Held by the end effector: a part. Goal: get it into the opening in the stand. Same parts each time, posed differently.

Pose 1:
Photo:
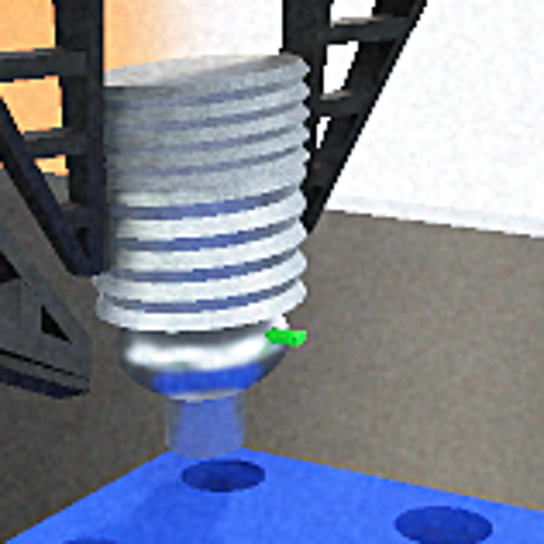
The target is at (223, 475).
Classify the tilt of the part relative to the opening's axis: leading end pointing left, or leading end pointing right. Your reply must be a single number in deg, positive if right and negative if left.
+2.3
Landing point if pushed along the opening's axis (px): (206, 472)

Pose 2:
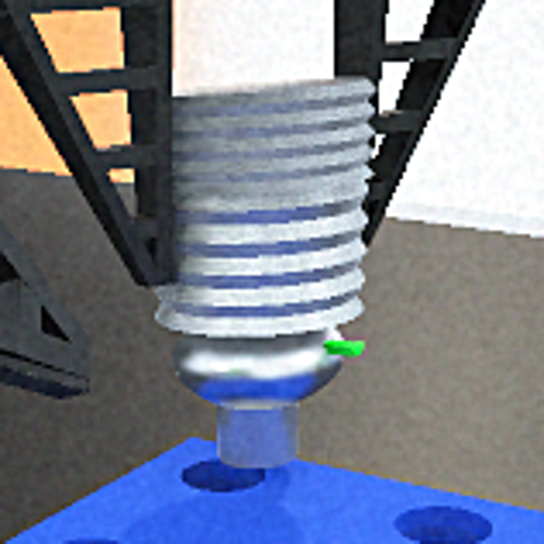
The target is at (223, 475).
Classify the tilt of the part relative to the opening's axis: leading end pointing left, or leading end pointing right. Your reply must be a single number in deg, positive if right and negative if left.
+0.9
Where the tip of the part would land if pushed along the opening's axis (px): (256, 468)

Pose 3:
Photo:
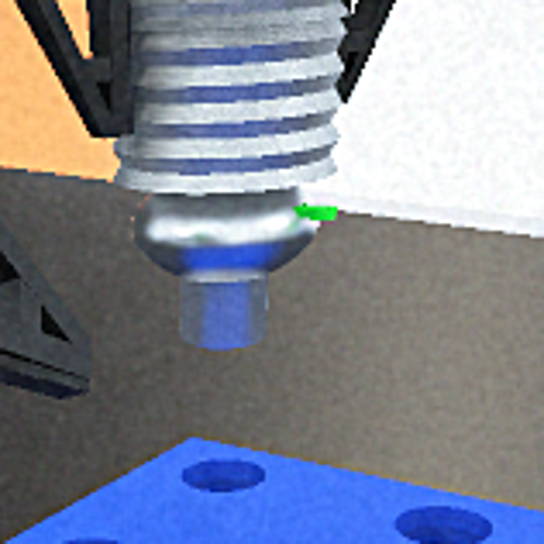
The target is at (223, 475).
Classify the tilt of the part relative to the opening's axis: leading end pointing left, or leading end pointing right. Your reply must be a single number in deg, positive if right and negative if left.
0.0
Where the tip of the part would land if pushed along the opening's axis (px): (223, 475)

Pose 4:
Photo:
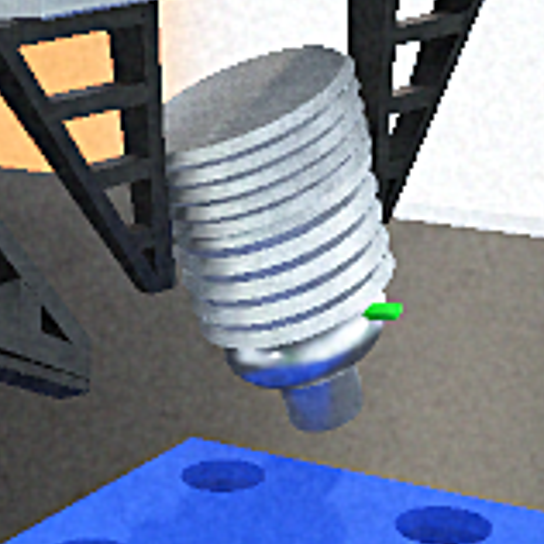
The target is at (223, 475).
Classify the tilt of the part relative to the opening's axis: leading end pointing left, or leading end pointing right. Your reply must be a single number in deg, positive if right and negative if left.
+16.6
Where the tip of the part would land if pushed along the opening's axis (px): (325, 434)

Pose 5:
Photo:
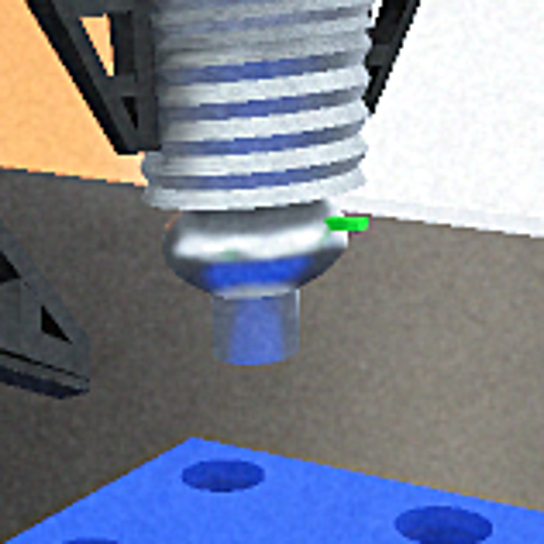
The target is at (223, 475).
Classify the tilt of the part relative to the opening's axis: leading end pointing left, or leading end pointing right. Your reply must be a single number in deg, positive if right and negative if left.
+2.2
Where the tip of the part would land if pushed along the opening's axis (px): (253, 478)

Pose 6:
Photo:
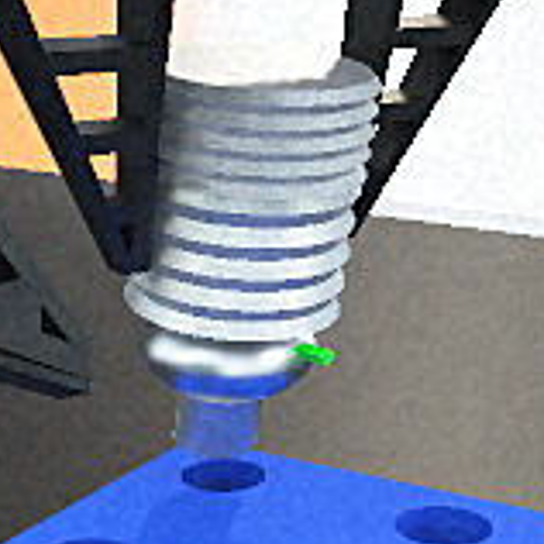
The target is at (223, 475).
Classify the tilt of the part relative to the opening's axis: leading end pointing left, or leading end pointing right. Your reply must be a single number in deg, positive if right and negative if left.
-6.1
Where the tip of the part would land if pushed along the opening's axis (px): (214, 477)

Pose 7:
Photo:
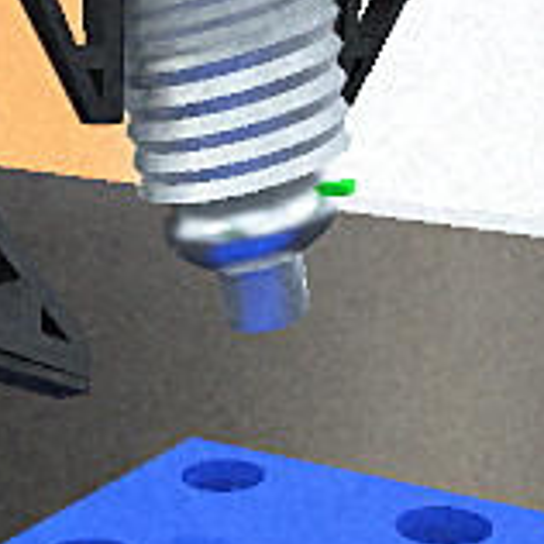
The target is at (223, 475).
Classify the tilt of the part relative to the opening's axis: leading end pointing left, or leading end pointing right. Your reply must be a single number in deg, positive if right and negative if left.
+10.6
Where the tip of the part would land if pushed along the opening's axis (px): (264, 454)

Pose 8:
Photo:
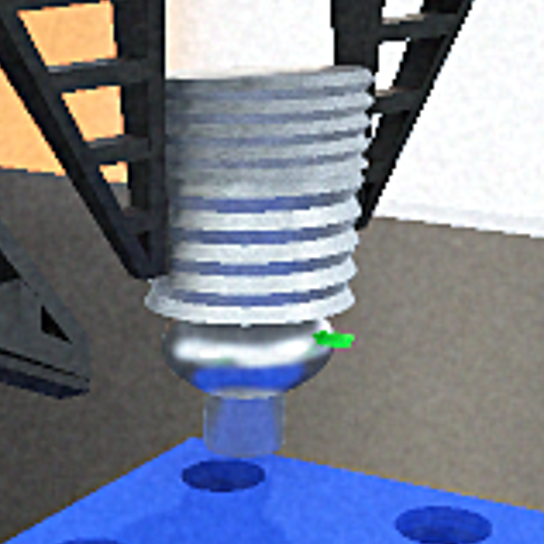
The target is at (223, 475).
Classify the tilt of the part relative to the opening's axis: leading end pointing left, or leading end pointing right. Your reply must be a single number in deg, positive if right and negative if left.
-1.1
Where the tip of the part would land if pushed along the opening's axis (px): (243, 468)
